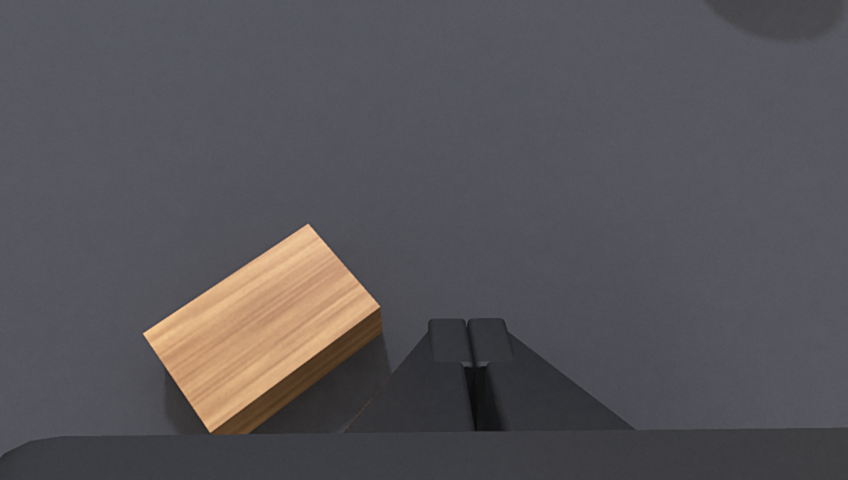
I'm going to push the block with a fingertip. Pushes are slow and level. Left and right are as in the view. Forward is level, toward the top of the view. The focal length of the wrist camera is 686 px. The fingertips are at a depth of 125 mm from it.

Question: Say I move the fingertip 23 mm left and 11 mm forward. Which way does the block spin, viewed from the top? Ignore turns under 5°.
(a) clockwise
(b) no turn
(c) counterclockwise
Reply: c

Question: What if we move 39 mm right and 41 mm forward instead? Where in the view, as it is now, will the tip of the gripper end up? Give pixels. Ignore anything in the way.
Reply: [645, 173]
